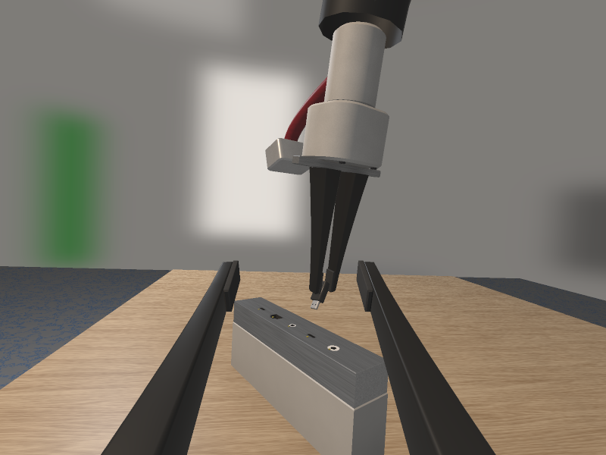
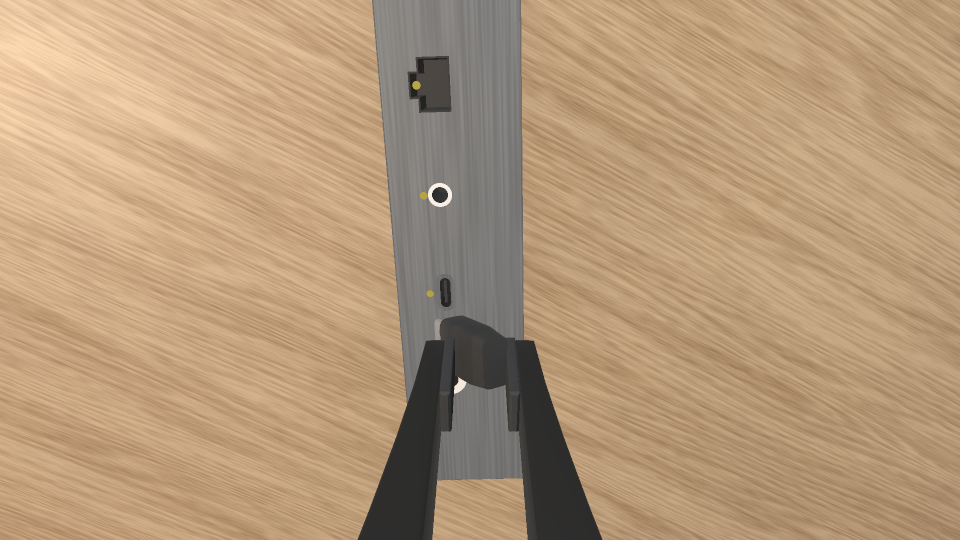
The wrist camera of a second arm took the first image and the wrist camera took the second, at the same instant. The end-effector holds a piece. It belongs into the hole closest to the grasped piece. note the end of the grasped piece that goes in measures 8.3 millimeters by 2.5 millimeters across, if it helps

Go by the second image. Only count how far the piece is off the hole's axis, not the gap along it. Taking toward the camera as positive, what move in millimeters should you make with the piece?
1.4 mm

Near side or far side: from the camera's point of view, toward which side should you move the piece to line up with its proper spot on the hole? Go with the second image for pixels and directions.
Near side

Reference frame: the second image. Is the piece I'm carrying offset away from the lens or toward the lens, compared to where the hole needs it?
It's offset away from the lens.

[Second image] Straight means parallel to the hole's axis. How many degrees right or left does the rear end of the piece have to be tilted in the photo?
30° left.

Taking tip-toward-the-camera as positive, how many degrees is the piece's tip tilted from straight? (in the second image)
-16 degrees

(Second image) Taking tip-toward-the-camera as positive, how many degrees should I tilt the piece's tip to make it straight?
16 degrees
